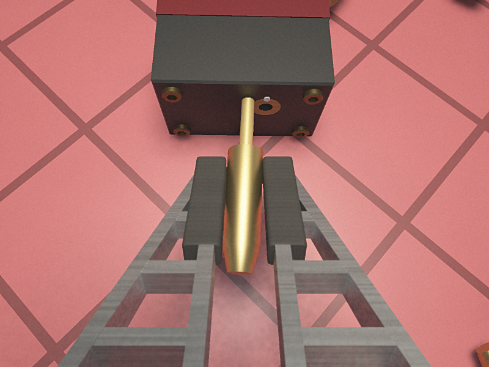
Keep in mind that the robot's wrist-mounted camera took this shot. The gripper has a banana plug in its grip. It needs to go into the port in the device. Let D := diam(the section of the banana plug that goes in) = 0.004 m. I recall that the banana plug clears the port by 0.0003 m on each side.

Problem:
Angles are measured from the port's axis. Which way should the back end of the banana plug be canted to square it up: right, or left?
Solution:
It should be canted right.
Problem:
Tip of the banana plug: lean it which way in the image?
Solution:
Left
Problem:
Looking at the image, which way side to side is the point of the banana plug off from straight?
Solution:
Right
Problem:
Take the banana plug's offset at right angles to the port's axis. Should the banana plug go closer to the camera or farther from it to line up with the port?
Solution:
Farther
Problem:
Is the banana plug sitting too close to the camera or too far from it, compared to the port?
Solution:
Too close
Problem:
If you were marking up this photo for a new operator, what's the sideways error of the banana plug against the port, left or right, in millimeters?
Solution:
Left, 6 mm
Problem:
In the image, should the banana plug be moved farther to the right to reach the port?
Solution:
Yes
